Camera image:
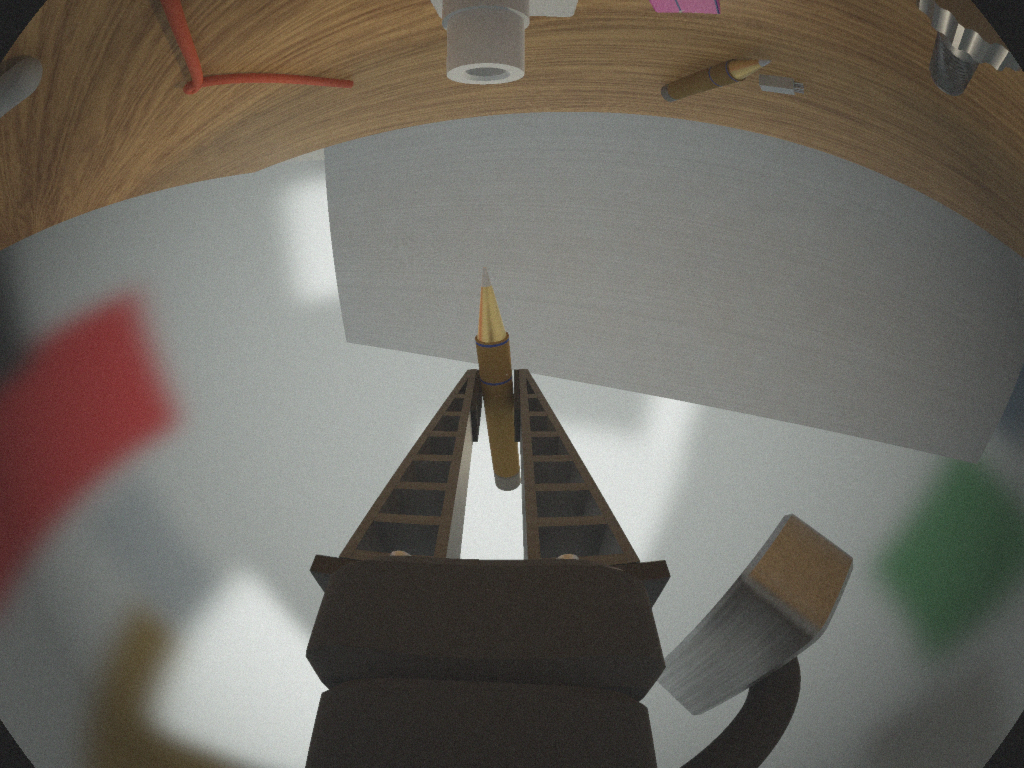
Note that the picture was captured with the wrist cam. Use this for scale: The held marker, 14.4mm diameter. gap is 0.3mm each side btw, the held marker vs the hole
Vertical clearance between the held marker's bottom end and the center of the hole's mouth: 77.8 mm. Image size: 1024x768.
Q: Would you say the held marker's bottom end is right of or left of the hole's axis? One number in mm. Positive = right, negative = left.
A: -1.0
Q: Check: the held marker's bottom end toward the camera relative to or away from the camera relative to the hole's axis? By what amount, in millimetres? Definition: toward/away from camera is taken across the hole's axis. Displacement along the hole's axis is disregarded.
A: 0.9 mm toward
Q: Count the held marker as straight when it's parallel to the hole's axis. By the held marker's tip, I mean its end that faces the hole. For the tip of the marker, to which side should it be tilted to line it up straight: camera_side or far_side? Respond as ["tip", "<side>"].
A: ["tip", "far_side"]
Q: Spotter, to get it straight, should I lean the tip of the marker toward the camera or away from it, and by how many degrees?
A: Away from the camera, 2°
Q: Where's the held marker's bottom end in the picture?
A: (484, 267)
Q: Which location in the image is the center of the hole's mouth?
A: (485, 74)
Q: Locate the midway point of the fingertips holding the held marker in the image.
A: (497, 384)
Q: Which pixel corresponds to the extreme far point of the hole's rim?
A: (485, 79)
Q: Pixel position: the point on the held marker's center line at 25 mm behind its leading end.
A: (490, 325)
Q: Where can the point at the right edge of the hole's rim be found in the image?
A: (505, 74)
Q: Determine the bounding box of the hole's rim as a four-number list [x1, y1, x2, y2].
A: [465, 68, 505, 79]
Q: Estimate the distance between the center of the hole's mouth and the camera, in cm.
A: 15.6 cm
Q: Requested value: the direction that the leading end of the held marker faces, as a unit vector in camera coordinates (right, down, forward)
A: [-0.08, -0.84, -0.54]
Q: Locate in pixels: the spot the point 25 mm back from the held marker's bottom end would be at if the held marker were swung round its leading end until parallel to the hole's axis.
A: (486, 326)
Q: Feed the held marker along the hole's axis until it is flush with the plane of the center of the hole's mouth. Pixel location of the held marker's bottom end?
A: (482, 73)
